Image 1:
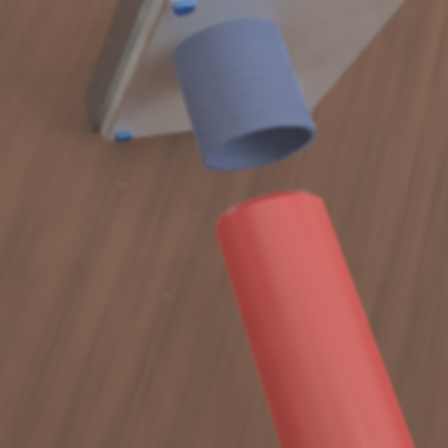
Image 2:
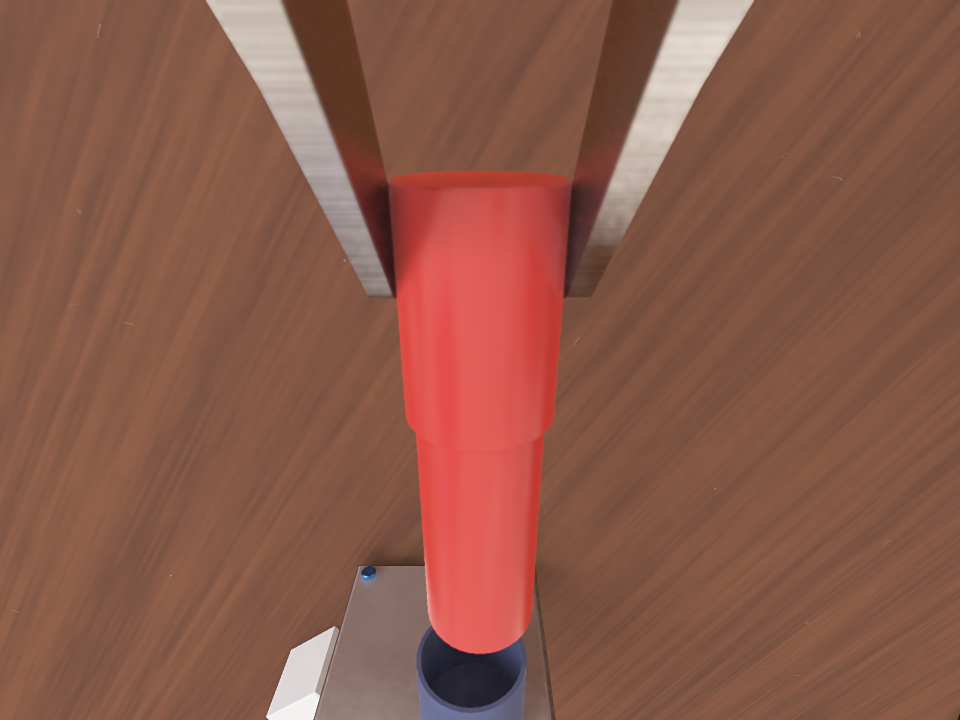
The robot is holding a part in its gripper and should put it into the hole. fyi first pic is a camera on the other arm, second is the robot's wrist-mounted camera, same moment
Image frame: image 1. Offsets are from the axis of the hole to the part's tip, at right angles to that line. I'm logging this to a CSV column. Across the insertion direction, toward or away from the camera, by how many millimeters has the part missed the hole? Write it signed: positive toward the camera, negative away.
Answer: -1
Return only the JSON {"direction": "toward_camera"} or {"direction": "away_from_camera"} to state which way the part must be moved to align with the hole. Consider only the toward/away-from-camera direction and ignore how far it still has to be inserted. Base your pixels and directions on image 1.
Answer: {"direction": "toward_camera"}
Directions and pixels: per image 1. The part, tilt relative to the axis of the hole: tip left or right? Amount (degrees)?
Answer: left, 1°
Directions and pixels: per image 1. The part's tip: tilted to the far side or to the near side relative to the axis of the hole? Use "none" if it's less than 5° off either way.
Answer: none
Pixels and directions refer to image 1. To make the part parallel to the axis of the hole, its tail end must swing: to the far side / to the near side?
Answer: far side
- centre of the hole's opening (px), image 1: (258,148)
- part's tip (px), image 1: (265,209)
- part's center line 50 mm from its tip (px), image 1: (334,411)
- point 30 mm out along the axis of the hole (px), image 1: (294,258)
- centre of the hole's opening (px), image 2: (471,655)
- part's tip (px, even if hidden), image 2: (480,608)
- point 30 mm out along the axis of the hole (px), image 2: (470,577)
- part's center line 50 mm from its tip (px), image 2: (480,461)
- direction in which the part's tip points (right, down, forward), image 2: [0.00, 0.90, 0.43]
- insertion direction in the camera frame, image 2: [0.00, 0.92, 0.40]
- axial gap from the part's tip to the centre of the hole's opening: 16 mm
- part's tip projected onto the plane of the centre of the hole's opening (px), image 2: (480,647)
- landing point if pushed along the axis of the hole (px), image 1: (247,153)
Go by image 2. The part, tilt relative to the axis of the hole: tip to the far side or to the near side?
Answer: far side
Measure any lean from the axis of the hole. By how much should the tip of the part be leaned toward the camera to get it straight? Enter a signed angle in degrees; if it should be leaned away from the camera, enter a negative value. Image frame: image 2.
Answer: 2°
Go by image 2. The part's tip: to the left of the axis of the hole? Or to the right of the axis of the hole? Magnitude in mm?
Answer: right, 2 mm
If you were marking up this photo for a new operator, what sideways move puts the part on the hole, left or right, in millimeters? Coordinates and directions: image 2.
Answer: Left, 2 mm
